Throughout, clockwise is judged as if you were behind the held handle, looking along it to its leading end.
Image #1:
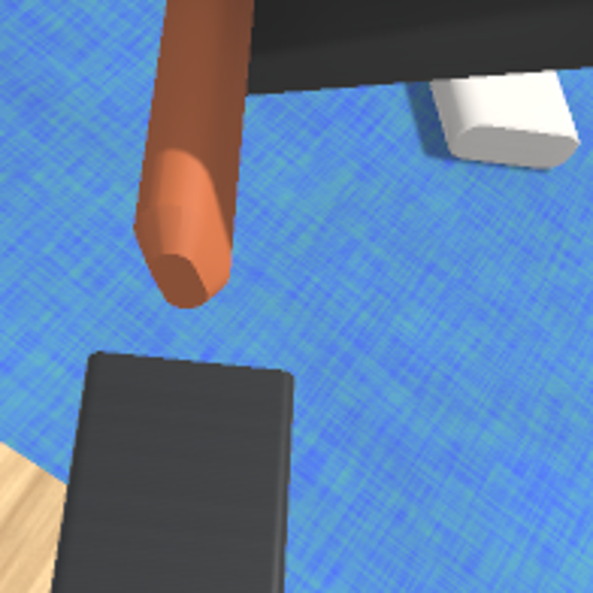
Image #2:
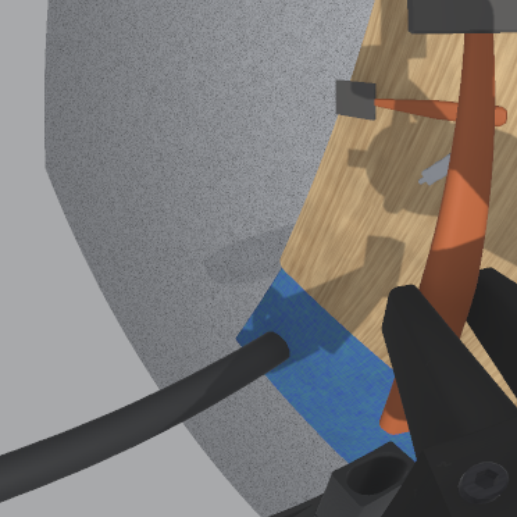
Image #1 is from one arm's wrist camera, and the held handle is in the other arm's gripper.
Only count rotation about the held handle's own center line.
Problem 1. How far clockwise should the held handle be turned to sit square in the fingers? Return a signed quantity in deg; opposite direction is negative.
0
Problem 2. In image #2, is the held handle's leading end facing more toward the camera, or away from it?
Away
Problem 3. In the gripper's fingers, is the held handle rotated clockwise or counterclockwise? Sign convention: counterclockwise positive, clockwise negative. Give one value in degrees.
0
